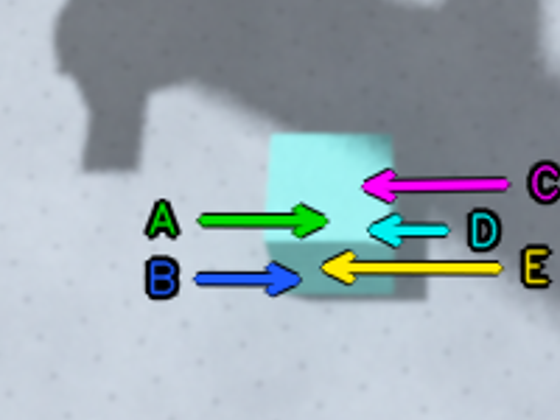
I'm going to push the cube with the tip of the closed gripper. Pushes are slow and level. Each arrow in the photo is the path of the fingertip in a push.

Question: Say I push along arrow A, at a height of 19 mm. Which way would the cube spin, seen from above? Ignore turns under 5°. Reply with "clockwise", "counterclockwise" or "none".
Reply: none

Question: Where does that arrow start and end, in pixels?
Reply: From (203, 220) to (320, 221)
